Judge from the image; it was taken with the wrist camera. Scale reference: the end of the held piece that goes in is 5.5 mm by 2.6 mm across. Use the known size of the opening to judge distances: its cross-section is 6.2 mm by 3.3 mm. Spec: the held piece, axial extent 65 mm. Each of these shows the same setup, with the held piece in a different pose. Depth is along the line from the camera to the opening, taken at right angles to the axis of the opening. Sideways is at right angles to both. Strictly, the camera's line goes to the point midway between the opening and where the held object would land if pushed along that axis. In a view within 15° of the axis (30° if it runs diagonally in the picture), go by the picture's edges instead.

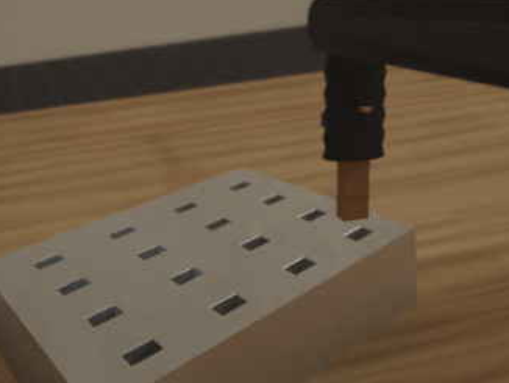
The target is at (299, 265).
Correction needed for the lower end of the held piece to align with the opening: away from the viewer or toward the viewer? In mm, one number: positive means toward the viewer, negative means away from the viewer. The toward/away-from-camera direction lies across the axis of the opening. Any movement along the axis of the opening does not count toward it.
-2.0

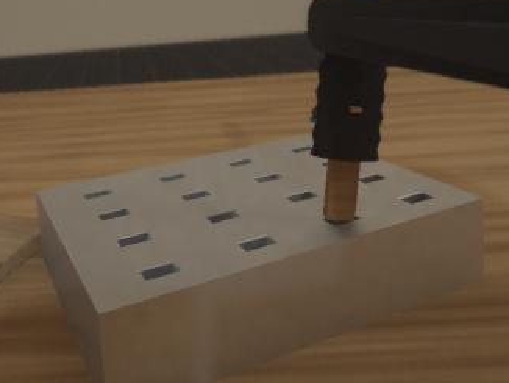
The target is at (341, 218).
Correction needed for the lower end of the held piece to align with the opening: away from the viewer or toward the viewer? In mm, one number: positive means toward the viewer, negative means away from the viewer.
-1.0

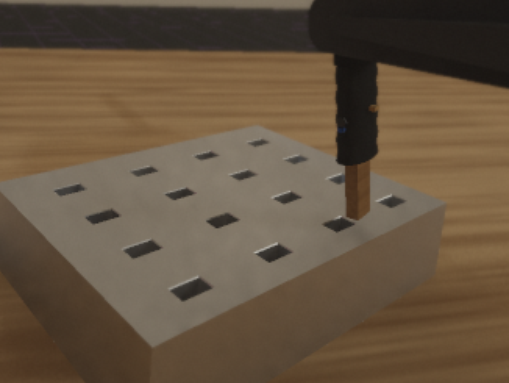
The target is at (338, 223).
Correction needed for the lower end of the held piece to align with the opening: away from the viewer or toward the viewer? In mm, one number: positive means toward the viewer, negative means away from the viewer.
1.4

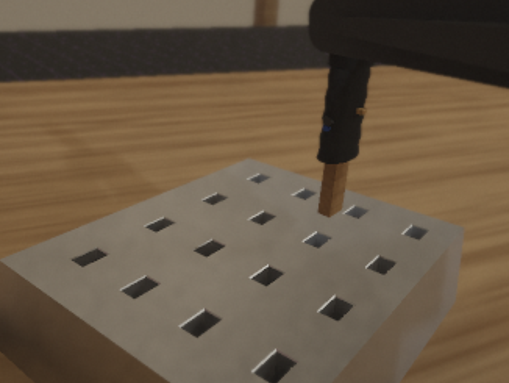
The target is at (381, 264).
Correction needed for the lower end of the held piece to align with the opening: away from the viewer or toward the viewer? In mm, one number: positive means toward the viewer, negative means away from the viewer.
4.0

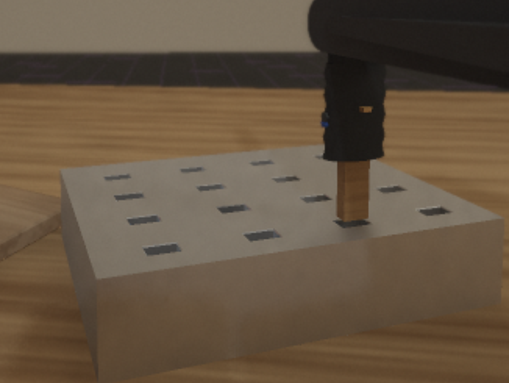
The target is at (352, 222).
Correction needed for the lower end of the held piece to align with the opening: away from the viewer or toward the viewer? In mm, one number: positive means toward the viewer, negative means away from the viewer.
0.0

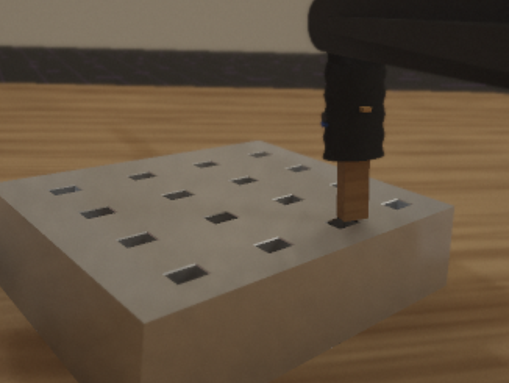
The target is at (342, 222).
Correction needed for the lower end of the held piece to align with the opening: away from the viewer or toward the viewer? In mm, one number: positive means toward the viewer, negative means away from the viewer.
2.5

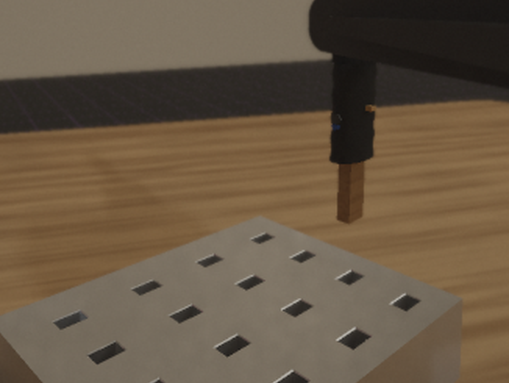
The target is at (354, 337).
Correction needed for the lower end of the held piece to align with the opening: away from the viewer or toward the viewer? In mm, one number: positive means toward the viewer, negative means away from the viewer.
3.9

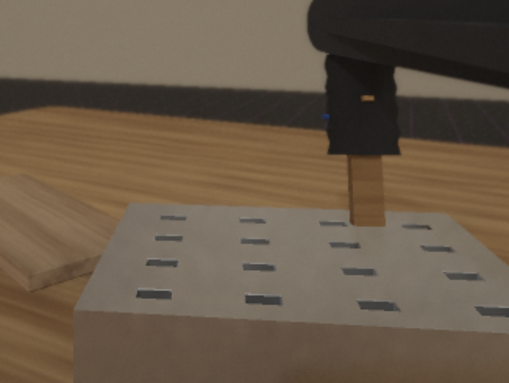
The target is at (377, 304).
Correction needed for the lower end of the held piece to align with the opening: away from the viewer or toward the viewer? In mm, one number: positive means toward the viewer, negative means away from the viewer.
3.2
